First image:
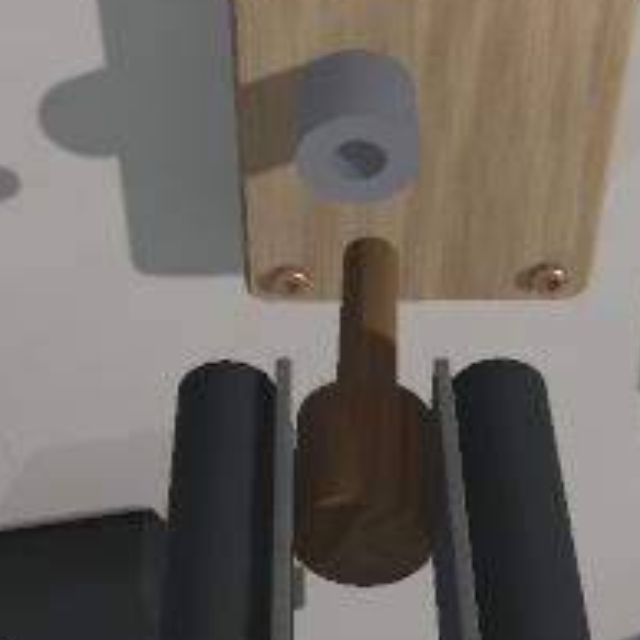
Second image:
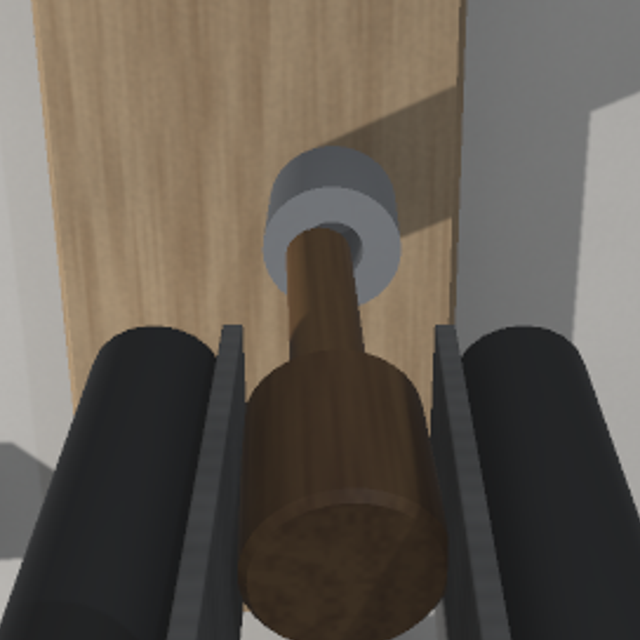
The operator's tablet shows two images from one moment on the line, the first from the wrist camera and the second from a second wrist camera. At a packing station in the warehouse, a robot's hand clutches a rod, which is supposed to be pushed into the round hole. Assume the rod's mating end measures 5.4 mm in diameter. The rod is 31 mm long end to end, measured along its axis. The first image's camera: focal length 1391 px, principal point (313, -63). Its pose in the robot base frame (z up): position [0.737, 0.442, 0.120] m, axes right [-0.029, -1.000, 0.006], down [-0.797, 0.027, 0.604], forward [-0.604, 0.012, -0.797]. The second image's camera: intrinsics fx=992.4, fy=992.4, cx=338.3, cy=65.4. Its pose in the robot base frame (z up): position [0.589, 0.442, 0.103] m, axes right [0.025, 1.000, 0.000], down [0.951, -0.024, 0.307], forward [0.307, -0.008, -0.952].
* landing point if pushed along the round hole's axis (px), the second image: (320, 208)
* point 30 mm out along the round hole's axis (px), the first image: (369, 421)
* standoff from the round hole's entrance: 9 mm
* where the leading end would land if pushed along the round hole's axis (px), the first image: (367, 189)
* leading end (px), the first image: (371, 256)
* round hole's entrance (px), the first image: (358, 160)
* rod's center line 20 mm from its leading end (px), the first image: (364, 426)
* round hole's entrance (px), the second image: (331, 250)
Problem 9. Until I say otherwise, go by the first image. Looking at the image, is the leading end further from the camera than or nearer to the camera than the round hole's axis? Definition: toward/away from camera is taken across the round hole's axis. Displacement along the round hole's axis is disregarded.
further
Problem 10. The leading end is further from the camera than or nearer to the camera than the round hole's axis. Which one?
further
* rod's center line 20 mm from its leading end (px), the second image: (333, 428)
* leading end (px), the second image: (318, 255)
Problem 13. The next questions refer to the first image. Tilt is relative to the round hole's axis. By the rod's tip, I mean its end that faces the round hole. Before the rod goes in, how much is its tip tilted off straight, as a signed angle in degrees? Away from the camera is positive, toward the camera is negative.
+5°
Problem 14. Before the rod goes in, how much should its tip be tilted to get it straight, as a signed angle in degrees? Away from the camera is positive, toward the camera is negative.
-5°
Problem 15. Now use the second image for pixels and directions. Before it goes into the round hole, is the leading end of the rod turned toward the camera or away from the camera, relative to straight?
toward
